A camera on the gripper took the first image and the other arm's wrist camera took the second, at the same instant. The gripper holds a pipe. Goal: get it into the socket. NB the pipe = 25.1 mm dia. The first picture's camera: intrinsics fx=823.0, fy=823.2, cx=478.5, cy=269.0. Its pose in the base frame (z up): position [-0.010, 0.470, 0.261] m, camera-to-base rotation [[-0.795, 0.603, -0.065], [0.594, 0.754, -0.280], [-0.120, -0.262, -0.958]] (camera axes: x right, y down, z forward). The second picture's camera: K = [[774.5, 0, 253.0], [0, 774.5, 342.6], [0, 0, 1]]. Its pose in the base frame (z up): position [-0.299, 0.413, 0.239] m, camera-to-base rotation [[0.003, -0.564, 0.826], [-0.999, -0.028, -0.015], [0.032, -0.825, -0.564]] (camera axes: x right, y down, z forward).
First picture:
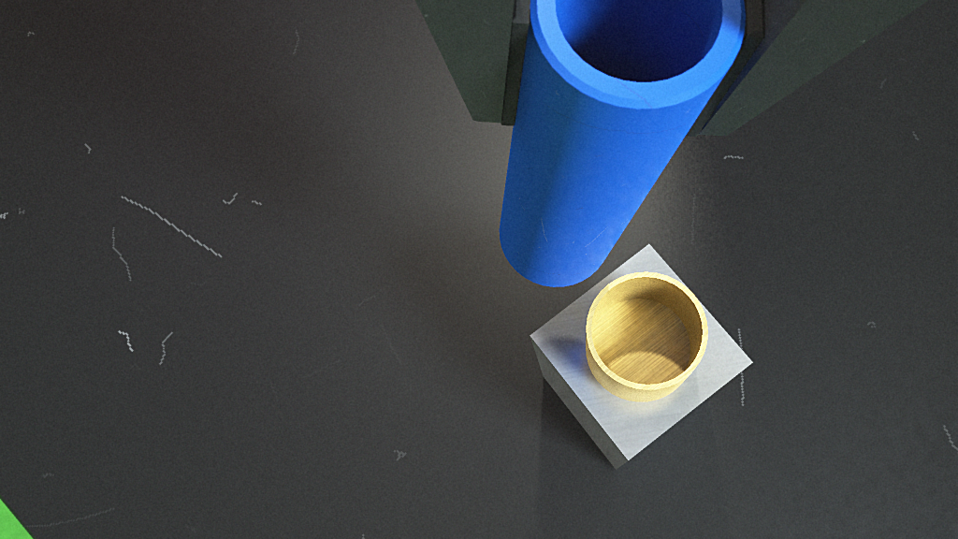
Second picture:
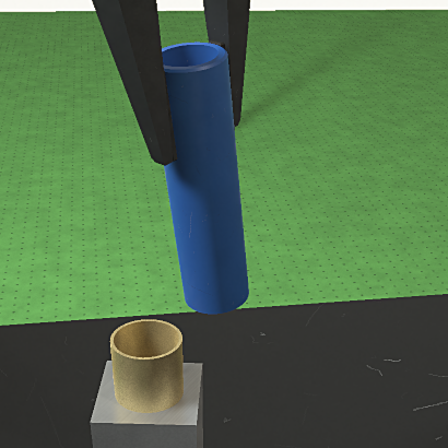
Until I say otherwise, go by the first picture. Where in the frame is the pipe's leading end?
(555, 232)

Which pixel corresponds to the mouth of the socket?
(646, 329)

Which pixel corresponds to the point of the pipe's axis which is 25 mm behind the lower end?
(568, 196)

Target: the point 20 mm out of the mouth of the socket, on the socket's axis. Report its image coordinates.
(653, 311)

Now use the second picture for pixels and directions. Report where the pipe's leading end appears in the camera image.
(216, 294)

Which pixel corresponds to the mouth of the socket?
(146, 338)

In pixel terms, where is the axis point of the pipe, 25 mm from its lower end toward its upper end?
(210, 239)

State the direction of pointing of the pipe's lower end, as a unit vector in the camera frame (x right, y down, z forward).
[0.07, 0.77, 0.64]

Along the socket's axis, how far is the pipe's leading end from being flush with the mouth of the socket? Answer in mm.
18.3 mm

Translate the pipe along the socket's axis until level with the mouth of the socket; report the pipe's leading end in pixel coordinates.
(216, 333)

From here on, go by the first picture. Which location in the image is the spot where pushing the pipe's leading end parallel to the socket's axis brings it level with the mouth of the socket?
(557, 255)

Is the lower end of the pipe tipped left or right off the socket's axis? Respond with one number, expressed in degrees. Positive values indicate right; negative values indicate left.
-8

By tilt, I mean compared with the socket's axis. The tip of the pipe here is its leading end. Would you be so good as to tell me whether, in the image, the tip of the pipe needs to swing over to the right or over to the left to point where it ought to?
It needs to swing 8° over to the right.

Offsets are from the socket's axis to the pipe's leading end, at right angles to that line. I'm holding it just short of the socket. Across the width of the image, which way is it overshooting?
To the left.

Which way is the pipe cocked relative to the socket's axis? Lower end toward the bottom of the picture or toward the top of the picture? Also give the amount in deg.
1° up

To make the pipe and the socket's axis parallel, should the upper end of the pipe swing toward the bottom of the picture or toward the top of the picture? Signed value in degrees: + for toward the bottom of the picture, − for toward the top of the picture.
-1

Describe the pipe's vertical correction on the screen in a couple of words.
Move it down

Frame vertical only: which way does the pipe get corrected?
Toward the bottom
